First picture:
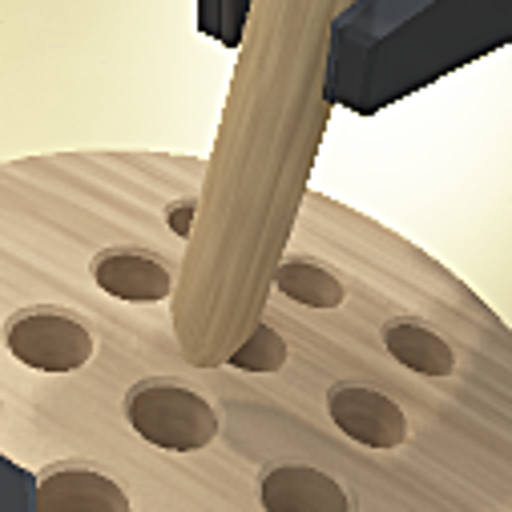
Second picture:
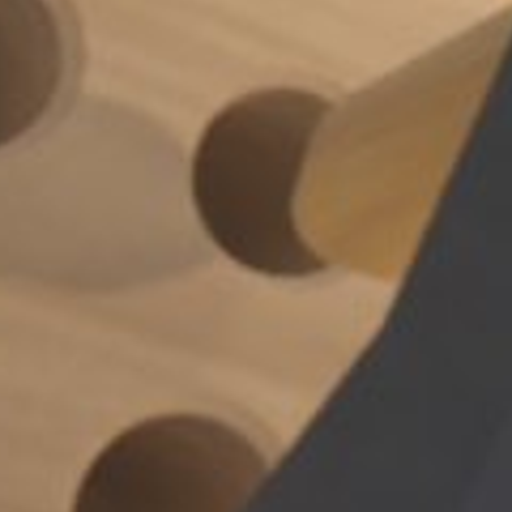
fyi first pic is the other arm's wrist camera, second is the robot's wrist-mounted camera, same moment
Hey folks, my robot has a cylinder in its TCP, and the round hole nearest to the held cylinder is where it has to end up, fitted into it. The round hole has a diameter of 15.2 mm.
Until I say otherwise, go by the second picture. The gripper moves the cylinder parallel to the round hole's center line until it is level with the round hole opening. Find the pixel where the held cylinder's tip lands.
(280, 240)
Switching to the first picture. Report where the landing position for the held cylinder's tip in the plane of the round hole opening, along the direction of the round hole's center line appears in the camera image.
(188, 395)
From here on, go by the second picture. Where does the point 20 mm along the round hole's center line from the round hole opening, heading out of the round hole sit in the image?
(419, 110)
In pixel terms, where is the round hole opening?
(293, 176)
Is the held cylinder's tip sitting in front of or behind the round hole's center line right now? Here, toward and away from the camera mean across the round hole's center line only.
In front
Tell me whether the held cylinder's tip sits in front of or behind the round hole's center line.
In front
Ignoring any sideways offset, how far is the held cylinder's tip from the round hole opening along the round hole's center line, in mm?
10.3 mm
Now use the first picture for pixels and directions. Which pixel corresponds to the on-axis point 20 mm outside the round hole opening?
(202, 324)
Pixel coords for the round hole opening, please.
(175, 412)
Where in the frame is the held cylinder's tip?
(201, 352)
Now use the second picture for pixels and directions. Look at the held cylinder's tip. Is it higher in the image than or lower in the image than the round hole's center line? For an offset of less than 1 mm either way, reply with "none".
Lower
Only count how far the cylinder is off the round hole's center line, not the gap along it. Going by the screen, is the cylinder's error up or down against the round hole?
The error is down on the screen.
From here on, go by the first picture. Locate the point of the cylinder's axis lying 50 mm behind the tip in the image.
(284, 87)
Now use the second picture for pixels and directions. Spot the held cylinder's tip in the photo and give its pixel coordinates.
(343, 210)
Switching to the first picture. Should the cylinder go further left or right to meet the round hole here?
left
